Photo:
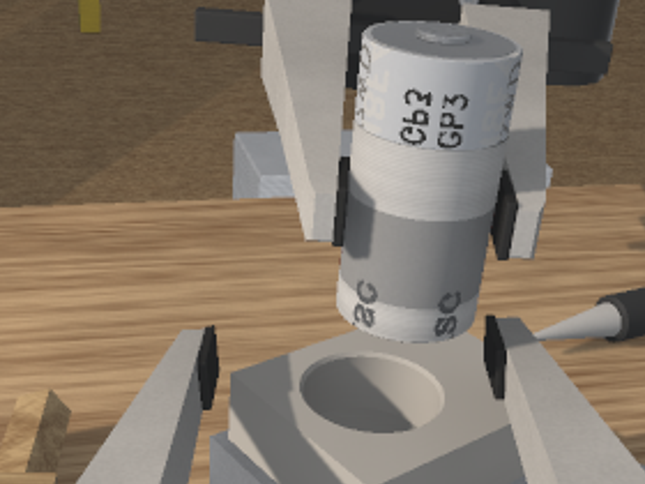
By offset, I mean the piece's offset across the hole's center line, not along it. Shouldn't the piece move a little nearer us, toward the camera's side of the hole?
No

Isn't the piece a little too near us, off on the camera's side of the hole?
Yes

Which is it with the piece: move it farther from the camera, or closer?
Move it farther from the camera, 1.6 mm.

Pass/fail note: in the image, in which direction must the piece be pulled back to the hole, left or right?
Left

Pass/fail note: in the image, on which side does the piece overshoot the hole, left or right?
Right
